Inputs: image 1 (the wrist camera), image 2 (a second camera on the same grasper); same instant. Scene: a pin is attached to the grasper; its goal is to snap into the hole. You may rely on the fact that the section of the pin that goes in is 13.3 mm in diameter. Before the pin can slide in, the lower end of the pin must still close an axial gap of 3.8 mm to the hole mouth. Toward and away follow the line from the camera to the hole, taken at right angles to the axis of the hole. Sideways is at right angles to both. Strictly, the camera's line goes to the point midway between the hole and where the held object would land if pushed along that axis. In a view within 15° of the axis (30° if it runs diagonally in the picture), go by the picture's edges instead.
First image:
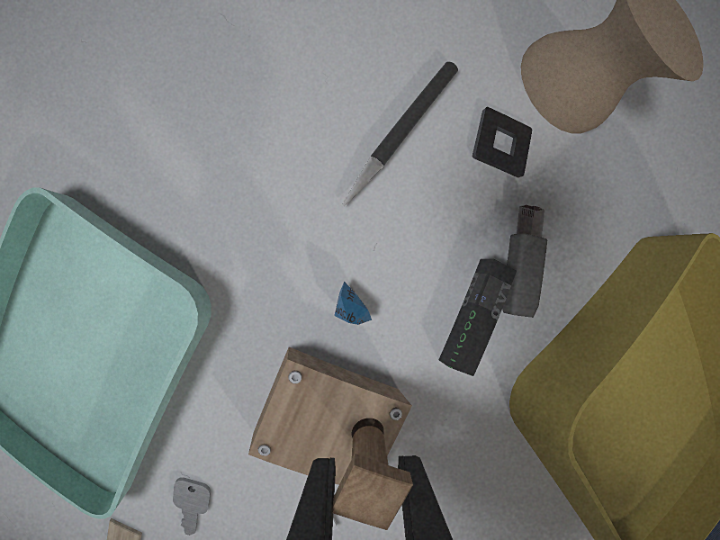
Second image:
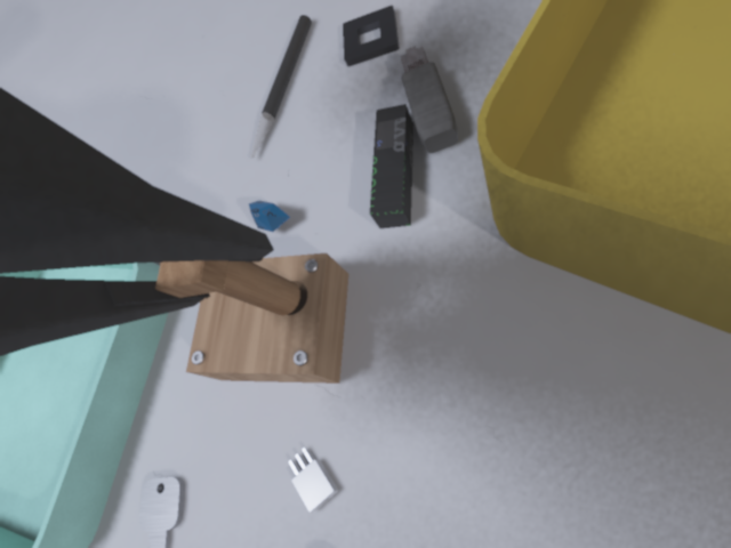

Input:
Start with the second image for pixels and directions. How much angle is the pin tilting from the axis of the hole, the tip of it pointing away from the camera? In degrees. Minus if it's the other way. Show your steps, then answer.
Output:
If it were straight, the pin would be seen about 35° from end-on
It's seen about 43° from end-on
Its rear end leans 43 - 35 = 8° further from the camera, so its tip points nearer to the camera
Answer: -8
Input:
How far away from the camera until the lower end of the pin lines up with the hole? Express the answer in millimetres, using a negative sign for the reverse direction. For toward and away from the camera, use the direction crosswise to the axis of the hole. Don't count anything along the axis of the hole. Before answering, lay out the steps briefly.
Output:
The second image: tip at (286, 298), hole at (291, 297)
The first image: tip at (368, 439), hole at (367, 432)
Let g be the gap along the axis, d the offset away from the second image's camera, and s the offset downward in the second image
s ≈ 1.2 mm
In the second image it looks 1.3 mm out along the axis: 0.57 g + 0.82 d = 1.3
In the first image it looks 2.9 mm out along the axis: 0.46 g - 0.86 d + 0.23 s = 2.9
Solving: g = 3.8 mm, d = -1.0 mm
Answer: +1.0
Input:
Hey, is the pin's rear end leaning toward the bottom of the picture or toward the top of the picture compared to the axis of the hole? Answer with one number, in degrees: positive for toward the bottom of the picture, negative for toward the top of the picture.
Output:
+6
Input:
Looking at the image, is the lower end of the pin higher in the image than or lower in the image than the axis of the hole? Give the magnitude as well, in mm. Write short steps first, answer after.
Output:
Tip at (286, 298), hole at (291, 297)
Gap along the axis ≈ 3.8 mm
Pushed straight in, it lands at (291, 301)
Its miss has a component of 3.2 px toward the bottom of the picture
Scale that way ≈ 2.63 px/mm
Offset = 3.2 / 2.63 = 1.2 mm
Answer: 1.2 mm lower
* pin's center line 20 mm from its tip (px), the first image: (369, 461)
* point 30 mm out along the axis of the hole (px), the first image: (382, 466)
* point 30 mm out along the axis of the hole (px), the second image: (247, 269)
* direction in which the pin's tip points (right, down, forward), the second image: [0.50, 0.32, 0.81]
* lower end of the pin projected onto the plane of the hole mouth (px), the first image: (367, 436)
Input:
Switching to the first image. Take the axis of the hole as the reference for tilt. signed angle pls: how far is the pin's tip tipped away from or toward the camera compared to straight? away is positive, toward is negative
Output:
+6°
